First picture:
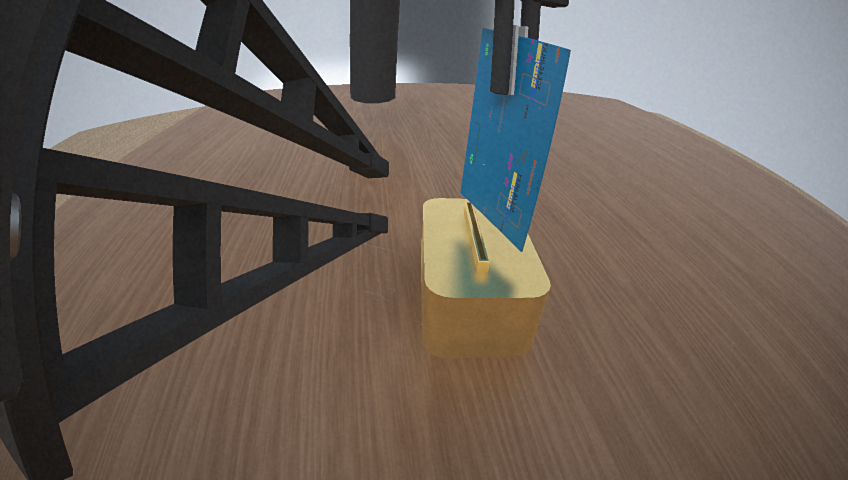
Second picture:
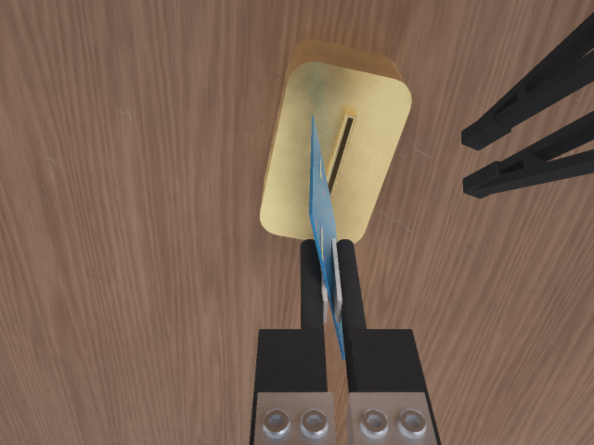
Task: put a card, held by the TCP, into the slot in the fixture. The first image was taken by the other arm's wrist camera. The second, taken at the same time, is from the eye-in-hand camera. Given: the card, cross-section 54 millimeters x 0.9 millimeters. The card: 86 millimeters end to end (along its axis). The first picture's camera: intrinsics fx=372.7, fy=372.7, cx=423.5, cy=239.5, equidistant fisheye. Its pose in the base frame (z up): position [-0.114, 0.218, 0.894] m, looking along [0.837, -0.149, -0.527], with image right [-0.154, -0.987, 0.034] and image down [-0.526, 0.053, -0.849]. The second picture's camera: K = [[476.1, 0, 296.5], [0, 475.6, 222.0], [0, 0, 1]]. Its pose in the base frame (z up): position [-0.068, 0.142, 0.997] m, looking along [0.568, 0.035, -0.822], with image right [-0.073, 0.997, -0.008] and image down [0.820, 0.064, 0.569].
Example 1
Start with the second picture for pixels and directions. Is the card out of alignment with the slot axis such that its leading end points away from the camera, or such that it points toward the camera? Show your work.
Leading end at (324, 173)
50 mm back along its center line: (326, 230)
If it were straight, that would be at (329, 240)
The difference has a component of 9.5 px toward the camera
At about 2.25 px/mm, that's 9.5 / 2.25 = 4.2 mm
Its back end leans asin(4.2 / 50) = 5° that way, so its leading end points away from the camera
Answer: Away
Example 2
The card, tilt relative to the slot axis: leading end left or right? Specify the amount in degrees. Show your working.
Leading end at (324, 173)
50 mm back along its center line: (326, 230)
If it were straight, that would be at (329, 240)
The difference has a component of 2.4 px left
At about 2.8 px/mm, that's 2.4 / 2.8 = 0.9 mm
Its back end leans asin(0.9 / 50) = 1° that way, so its leading end points right
Answer: Right, 1°
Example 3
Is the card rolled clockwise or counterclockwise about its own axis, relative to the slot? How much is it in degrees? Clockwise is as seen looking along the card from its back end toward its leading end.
Counterclockwise, 25°
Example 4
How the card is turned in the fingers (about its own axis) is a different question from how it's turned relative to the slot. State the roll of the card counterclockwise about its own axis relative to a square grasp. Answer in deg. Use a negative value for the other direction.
12
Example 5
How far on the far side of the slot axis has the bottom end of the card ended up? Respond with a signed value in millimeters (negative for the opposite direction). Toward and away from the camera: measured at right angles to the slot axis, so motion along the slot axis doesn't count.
-4.0
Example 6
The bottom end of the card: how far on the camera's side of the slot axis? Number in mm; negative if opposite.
4.0
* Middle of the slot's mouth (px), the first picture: (475, 227)
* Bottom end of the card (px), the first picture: (488, 219)
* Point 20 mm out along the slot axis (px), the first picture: (479, 190)
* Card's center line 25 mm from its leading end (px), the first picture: (497, 172)
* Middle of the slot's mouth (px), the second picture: (334, 173)
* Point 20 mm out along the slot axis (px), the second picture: (336, 196)
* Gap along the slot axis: 5.8 mm
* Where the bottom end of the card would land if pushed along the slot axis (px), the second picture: (323, 166)
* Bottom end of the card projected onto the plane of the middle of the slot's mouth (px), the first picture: (487, 230)
